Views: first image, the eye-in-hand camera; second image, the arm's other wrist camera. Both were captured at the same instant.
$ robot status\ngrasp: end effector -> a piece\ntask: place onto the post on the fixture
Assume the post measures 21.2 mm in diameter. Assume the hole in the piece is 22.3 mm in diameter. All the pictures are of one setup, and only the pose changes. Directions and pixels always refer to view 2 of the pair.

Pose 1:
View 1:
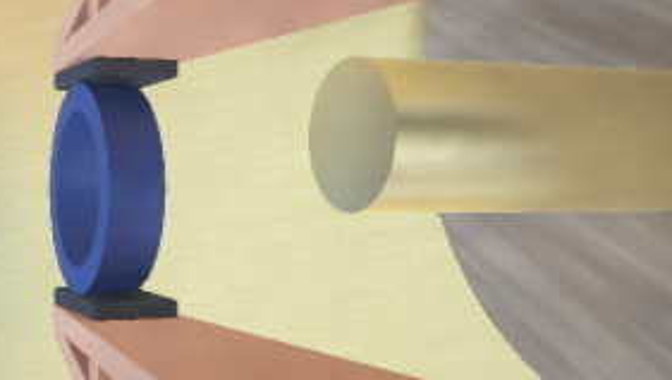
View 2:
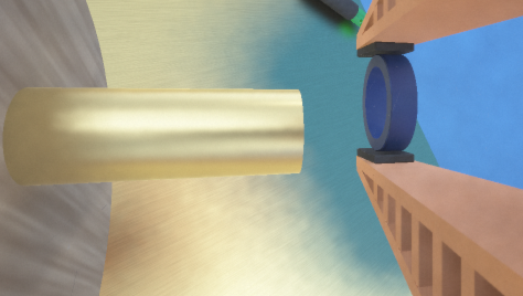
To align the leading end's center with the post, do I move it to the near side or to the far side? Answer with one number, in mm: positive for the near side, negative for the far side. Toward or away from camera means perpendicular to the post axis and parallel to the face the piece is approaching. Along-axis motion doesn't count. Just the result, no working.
16.3

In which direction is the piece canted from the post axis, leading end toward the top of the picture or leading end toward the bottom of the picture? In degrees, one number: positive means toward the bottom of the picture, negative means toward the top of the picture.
0

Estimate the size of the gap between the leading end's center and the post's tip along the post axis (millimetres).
25.7 mm

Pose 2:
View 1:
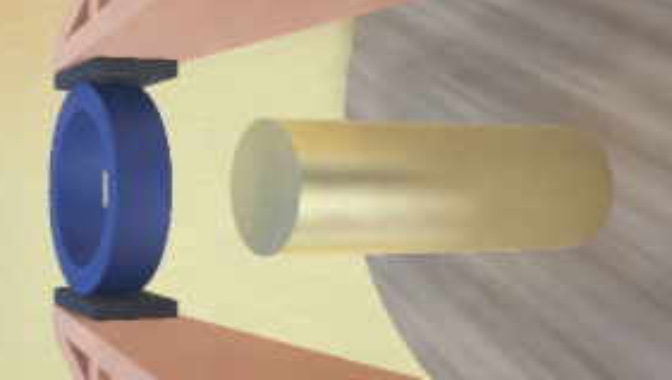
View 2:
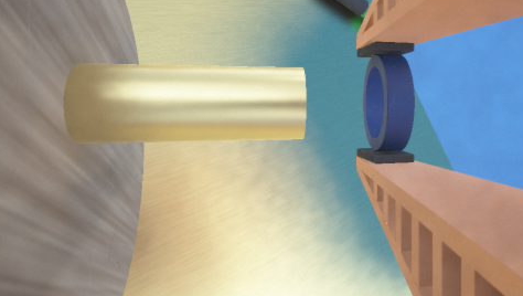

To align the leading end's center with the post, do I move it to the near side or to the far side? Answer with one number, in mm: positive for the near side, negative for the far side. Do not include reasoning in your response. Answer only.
-0.3

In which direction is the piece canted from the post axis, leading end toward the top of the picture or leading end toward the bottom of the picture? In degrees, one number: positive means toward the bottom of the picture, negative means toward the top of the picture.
0

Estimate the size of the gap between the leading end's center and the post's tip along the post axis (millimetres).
21.8 mm

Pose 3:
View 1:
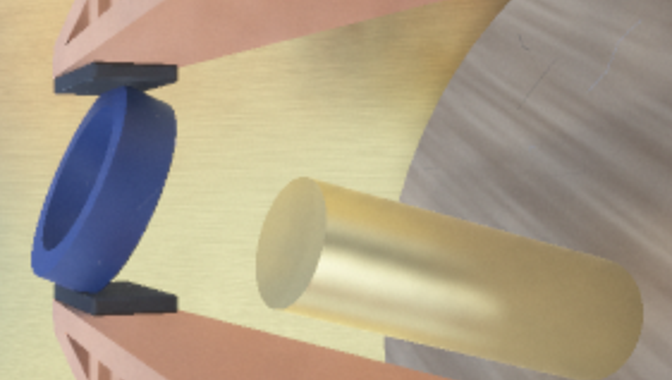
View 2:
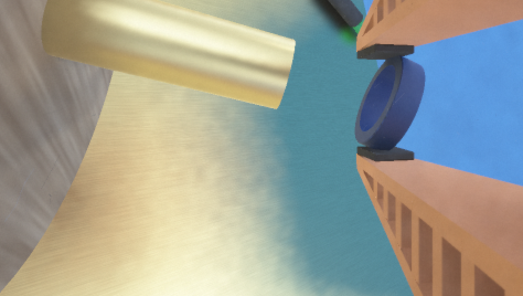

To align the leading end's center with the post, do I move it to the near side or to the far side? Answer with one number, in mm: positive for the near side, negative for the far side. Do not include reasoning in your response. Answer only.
-3.5

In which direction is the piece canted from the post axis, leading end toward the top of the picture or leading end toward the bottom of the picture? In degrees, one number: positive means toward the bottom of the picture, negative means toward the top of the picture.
-9

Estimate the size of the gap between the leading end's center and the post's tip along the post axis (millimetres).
28.5 mm

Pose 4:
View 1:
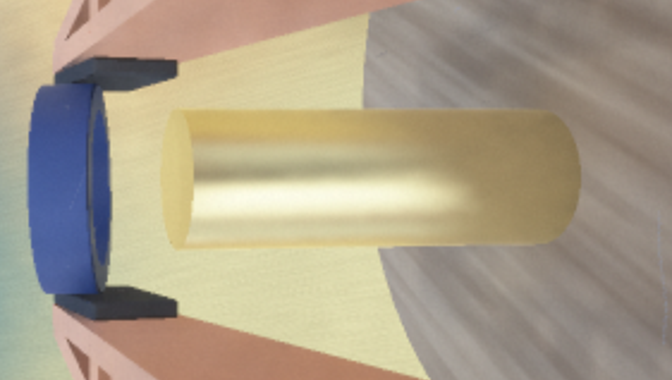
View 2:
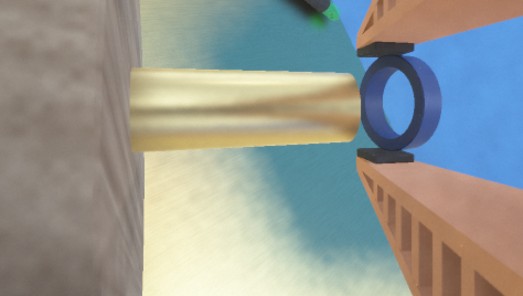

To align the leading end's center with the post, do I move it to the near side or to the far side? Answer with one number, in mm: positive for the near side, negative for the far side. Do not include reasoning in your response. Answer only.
-4.6

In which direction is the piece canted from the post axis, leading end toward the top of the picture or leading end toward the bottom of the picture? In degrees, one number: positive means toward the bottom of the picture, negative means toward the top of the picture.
1

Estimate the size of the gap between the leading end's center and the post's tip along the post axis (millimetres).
12.0 mm
